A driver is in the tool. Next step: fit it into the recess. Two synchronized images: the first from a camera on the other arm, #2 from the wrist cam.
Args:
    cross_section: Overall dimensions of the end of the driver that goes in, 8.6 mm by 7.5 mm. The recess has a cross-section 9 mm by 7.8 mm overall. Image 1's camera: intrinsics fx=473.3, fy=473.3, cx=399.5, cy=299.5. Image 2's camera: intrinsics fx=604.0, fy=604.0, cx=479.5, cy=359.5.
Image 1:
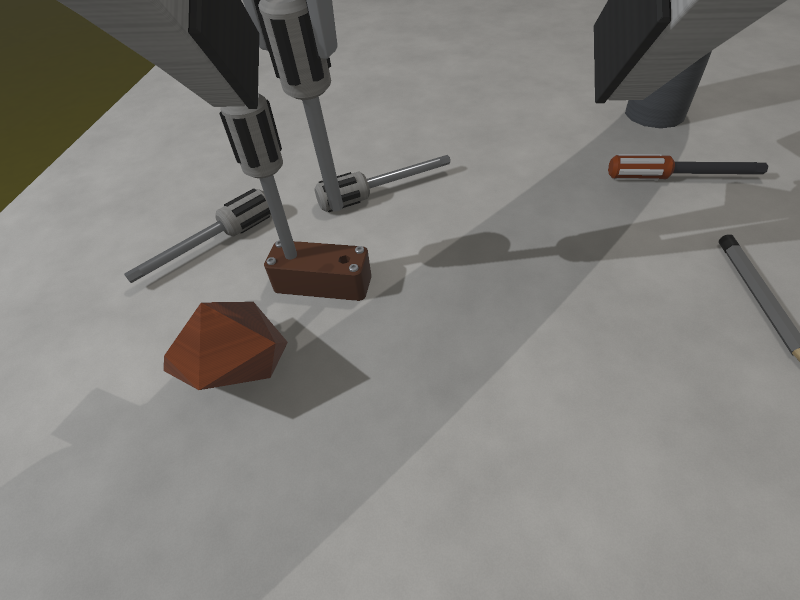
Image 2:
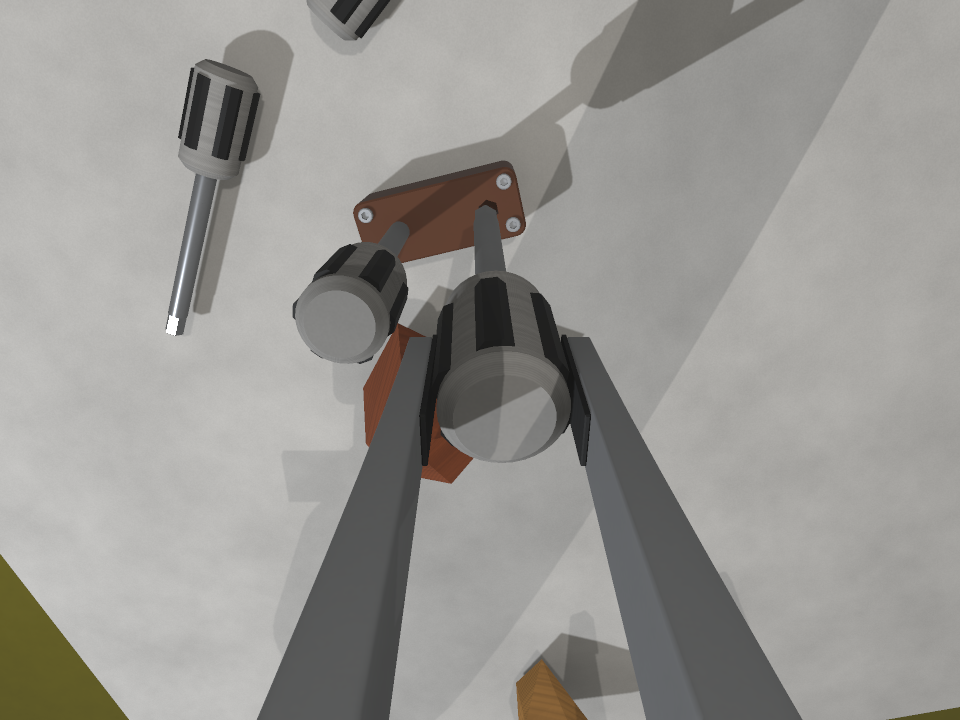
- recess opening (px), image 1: (344, 259)
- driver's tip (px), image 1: (336, 207)
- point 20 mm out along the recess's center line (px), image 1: (339, 237)
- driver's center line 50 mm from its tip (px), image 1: (320, 141)
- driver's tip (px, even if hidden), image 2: (485, 216)
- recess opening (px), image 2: (488, 210)
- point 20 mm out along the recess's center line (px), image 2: (488, 219)
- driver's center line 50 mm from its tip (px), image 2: (490, 267)
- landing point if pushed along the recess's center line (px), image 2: (485, 198)
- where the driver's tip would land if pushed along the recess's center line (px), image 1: (346, 254)
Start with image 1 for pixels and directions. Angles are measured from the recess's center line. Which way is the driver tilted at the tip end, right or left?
Right
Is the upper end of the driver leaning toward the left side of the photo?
Yes
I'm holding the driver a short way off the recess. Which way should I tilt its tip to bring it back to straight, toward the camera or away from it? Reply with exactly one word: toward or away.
toward
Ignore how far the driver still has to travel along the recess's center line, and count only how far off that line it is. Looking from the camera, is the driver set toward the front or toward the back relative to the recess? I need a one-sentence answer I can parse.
It is set toward the back.
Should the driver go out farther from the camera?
No
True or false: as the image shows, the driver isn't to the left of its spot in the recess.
True
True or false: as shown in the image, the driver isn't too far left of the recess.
True
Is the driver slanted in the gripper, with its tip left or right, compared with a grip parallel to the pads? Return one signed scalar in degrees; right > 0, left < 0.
-1
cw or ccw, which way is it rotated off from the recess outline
cw
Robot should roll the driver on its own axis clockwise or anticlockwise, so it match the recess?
anticlockwise
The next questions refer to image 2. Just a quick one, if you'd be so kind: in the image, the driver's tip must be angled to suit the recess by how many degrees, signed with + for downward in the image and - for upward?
+6°
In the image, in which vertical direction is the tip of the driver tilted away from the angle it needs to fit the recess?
Up
